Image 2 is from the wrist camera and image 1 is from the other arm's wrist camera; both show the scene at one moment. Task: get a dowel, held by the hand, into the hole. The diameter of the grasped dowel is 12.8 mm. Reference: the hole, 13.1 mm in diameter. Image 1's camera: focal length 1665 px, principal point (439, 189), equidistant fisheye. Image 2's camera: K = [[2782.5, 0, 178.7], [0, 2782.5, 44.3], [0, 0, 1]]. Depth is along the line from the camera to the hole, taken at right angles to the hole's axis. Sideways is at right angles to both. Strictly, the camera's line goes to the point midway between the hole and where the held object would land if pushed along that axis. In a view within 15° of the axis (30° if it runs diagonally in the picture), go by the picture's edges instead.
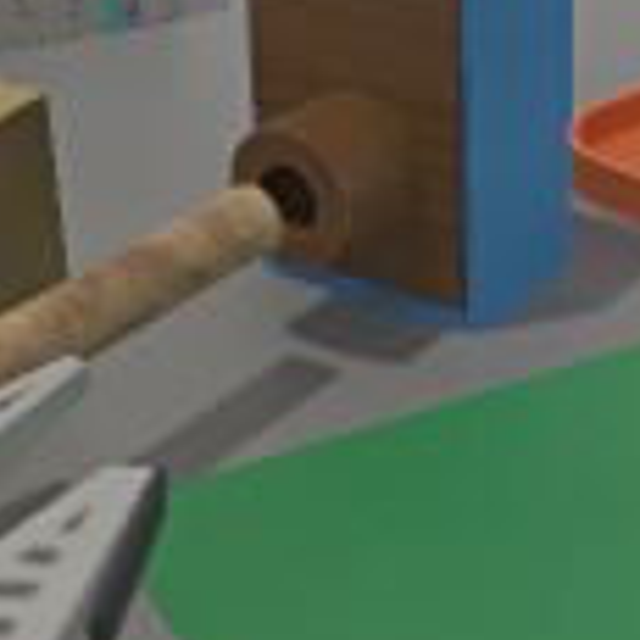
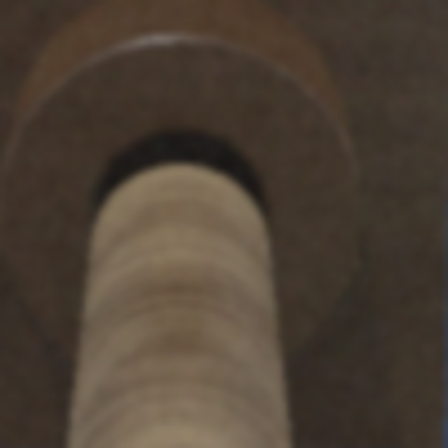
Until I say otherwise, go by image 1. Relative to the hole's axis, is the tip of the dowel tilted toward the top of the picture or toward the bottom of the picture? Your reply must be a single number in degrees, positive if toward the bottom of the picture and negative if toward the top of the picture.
0
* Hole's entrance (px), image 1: (287, 200)
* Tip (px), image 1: (254, 219)
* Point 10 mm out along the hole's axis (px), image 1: (251, 220)
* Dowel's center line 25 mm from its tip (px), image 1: (158, 274)
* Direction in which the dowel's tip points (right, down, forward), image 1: [0.56, -0.35, 0.75]
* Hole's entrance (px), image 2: (179, 217)
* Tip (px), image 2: (180, 251)
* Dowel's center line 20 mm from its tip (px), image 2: (179, 336)
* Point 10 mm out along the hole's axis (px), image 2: (179, 254)
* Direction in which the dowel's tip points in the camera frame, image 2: [0.00, -0.20, 0.98]
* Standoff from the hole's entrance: 9 mm
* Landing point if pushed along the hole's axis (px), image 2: (180, 217)
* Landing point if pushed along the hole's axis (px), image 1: (287, 200)
